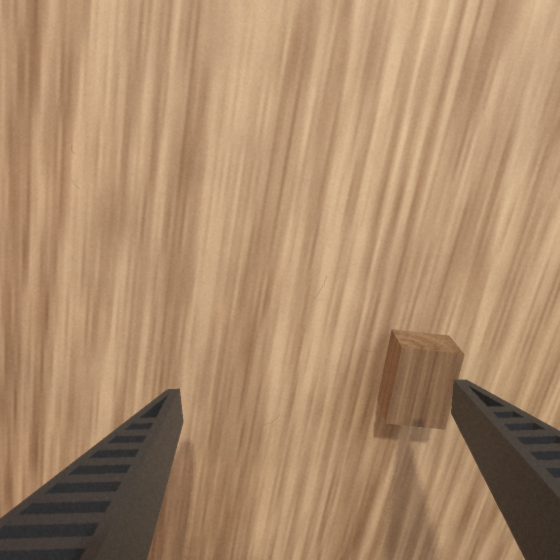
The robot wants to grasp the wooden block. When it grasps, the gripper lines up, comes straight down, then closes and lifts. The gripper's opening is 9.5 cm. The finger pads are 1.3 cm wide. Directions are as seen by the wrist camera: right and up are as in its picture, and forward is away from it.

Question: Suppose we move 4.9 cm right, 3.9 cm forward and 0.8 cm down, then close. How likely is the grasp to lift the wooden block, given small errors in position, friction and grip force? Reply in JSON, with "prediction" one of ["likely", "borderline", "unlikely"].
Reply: {"prediction": "unlikely"}

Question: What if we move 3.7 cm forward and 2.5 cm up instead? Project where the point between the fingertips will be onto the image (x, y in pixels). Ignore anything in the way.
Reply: (310, 322)

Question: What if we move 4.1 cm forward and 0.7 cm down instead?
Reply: (309, 393)
